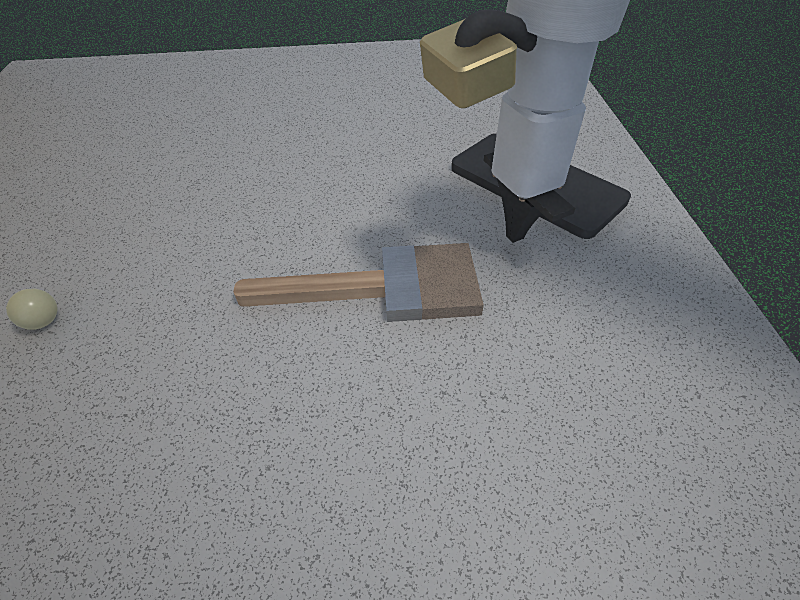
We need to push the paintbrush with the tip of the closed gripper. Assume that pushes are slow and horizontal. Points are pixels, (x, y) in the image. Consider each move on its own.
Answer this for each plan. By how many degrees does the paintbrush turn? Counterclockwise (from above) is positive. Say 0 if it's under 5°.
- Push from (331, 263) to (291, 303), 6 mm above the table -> 15
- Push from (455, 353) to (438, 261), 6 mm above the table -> 30
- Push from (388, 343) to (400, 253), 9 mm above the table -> 31
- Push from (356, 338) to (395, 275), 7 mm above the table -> 0
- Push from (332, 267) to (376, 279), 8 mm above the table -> 11
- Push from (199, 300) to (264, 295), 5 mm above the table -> 0
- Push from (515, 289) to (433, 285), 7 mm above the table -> 0
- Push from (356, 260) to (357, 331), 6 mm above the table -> 42
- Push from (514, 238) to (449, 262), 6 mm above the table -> 0
